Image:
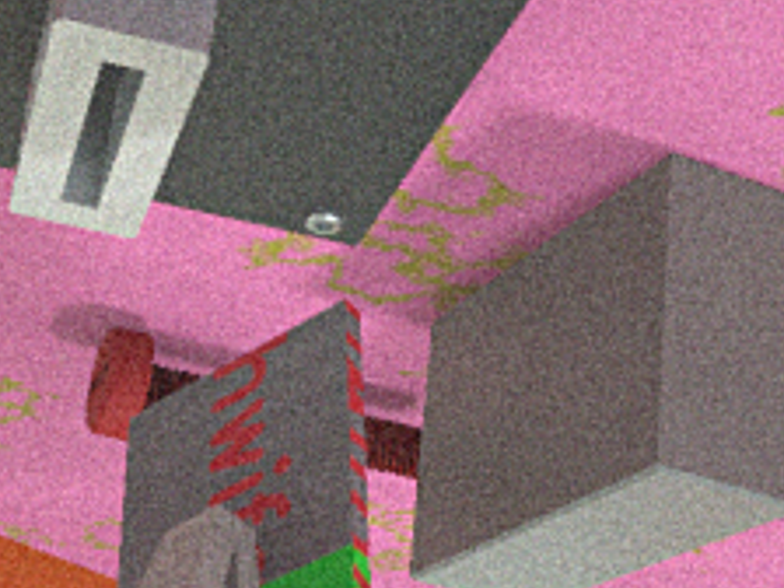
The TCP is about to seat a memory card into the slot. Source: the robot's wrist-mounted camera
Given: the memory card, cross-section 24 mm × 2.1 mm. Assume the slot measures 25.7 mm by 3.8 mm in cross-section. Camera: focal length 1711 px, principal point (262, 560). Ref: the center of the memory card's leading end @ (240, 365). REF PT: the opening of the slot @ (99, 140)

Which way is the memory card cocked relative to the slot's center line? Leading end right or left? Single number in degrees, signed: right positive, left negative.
-3
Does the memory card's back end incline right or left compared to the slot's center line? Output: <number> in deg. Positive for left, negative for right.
-3
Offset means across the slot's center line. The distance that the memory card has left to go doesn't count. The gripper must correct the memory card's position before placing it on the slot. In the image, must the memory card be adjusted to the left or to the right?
To the left
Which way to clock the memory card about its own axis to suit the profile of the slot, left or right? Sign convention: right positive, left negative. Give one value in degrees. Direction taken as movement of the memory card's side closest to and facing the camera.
-36
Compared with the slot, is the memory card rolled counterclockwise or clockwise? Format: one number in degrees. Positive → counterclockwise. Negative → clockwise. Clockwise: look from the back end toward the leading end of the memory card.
-36
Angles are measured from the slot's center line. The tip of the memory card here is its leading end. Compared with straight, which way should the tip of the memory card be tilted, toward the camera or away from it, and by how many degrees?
Toward the camera, 21°
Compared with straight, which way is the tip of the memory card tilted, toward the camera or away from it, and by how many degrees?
Away from the camera, 21°
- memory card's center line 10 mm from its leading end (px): (238, 453)
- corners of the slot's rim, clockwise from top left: (101, 60), (146, 71), (97, 209), (59, 200)
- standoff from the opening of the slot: 20.1 mm
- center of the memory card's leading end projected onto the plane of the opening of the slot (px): (266, 159)
